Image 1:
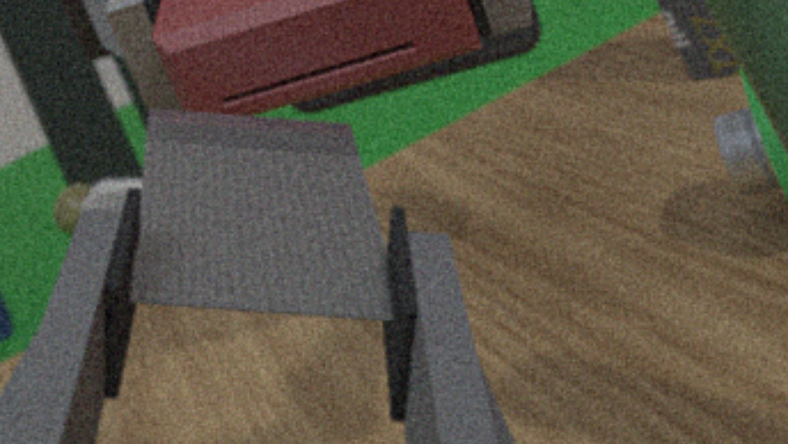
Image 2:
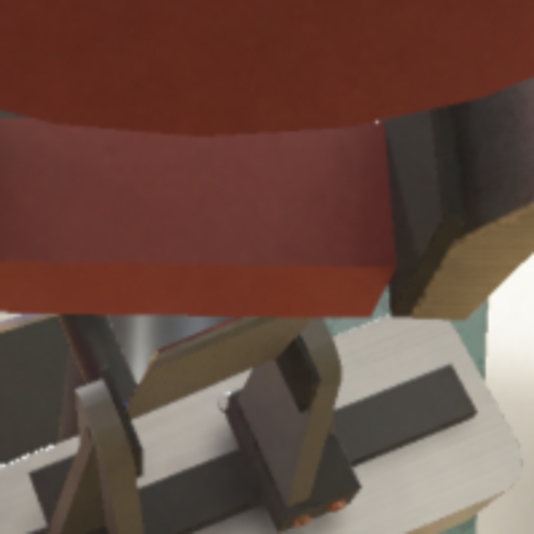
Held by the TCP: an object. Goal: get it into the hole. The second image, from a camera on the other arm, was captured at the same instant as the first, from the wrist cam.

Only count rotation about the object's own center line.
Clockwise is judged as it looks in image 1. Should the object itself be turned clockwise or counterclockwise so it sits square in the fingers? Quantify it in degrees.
Counterclockwise, 3°

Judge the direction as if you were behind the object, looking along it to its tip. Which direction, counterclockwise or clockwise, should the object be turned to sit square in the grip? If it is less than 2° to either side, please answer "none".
Counterclockwise

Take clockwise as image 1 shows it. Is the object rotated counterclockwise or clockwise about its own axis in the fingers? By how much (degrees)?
Clockwise, 3°

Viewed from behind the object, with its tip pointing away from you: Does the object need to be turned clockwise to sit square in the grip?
No
